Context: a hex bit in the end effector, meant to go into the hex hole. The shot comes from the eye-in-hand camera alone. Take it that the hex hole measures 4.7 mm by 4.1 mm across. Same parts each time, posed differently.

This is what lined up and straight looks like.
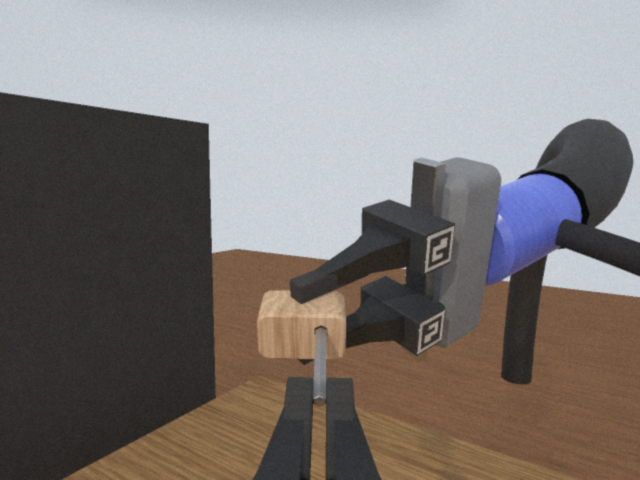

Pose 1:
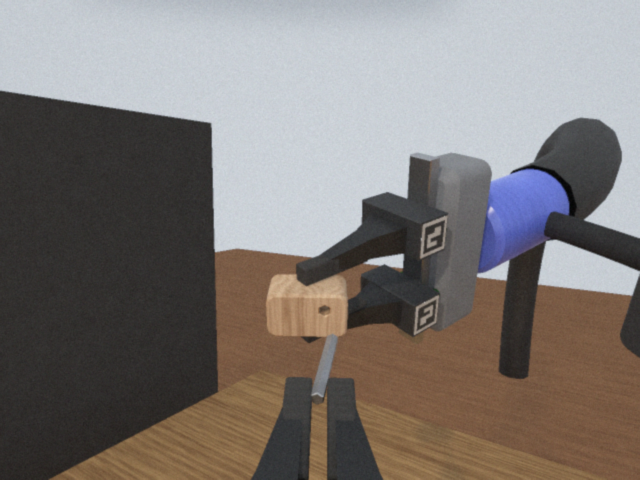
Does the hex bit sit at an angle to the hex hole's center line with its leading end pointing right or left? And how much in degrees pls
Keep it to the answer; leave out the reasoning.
right, 8°
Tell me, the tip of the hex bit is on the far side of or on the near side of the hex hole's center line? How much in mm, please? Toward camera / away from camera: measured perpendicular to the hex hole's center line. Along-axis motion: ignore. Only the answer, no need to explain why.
far side, 1.1 mm
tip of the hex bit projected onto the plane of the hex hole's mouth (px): (332, 313)
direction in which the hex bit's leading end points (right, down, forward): [0.16, -0.31, 0.94]

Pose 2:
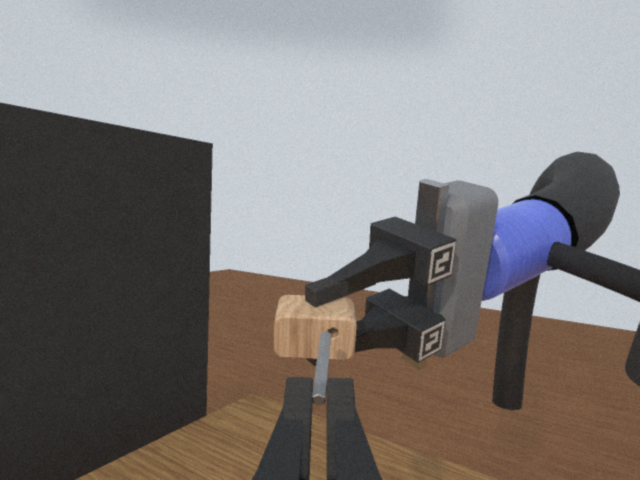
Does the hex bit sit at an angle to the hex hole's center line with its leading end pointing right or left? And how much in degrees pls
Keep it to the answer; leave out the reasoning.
right, 3°
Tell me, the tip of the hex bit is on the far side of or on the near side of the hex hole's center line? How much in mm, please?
near side, 6.1 mm
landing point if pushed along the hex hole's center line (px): (325, 319)
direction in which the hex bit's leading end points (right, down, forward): [0.07, -0.35, 0.93]

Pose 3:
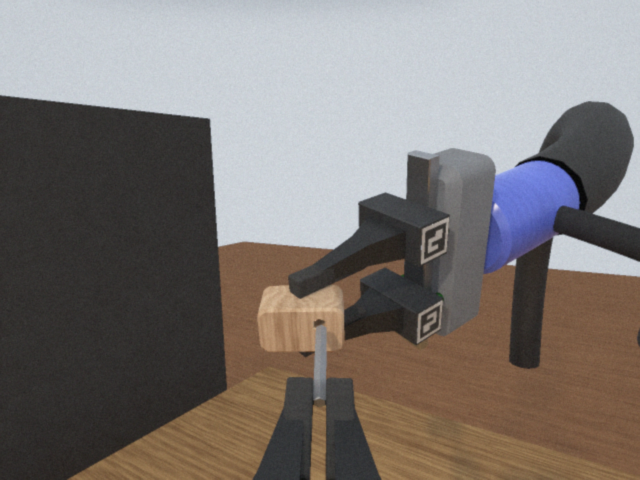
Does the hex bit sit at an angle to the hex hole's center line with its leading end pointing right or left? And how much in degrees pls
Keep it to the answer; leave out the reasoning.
0°
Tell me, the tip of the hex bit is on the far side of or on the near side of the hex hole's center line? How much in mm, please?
near side, 1.7 mm
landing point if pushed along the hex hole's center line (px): (321, 321)
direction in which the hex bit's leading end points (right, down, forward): [0.02, -0.45, 0.89]

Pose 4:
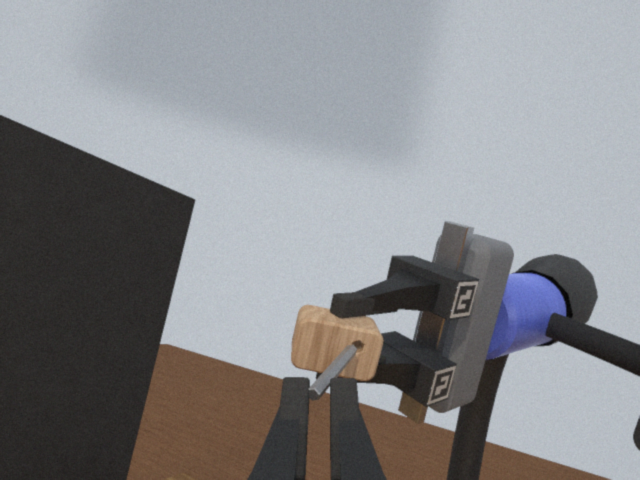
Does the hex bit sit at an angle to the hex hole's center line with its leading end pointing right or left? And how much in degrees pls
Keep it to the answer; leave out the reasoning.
right, 25°
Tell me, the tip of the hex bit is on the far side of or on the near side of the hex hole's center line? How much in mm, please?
near side, 1.1 mm
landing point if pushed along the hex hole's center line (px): (350, 346)
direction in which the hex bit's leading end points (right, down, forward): [0.40, -0.17, 0.90]

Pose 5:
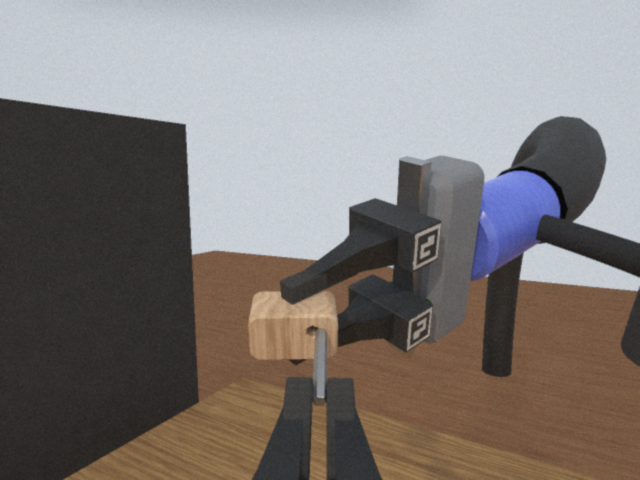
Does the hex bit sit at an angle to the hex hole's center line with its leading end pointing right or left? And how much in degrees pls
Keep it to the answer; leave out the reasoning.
right, 3°
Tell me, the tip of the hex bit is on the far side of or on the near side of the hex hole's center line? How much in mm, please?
far side, 0.1 mm
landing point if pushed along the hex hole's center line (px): (320, 331)
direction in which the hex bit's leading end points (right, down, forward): [0.01, -0.41, 0.91]

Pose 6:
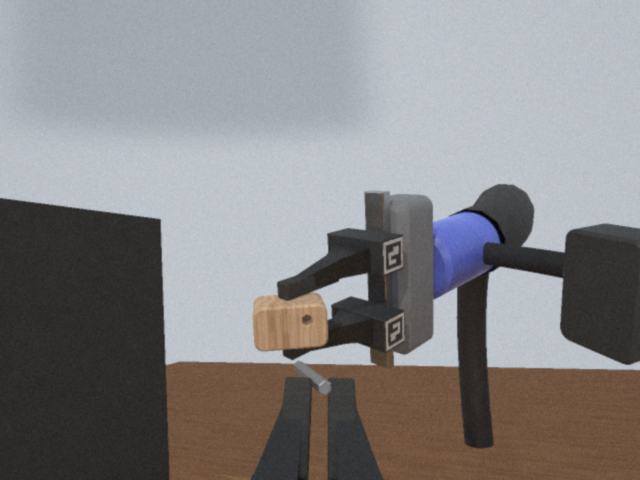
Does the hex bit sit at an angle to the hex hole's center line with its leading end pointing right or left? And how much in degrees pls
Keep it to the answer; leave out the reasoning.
left, 12°
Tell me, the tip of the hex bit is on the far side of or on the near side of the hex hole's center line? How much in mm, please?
far side, 3.9 mm
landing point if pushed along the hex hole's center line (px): (292, 333)
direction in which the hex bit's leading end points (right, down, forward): [-0.28, 0.08, 0.96]

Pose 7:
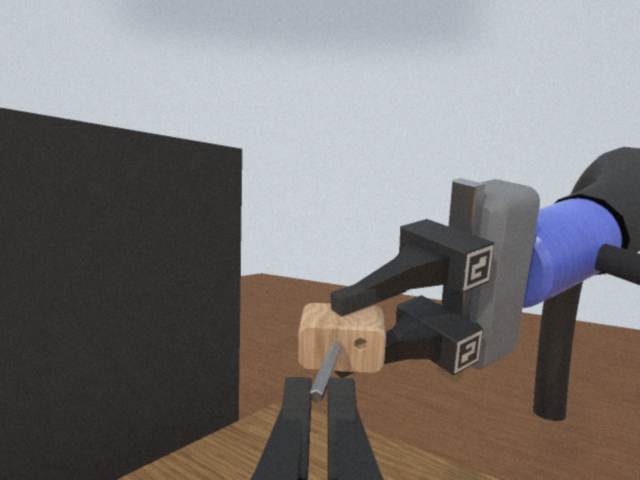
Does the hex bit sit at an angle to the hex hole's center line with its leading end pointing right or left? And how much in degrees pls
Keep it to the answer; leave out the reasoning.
right, 8°
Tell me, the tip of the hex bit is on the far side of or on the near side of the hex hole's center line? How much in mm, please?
near side, 0.6 mm
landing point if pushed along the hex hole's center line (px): (336, 341)
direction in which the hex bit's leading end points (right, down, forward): [0.21, -0.21, 0.95]
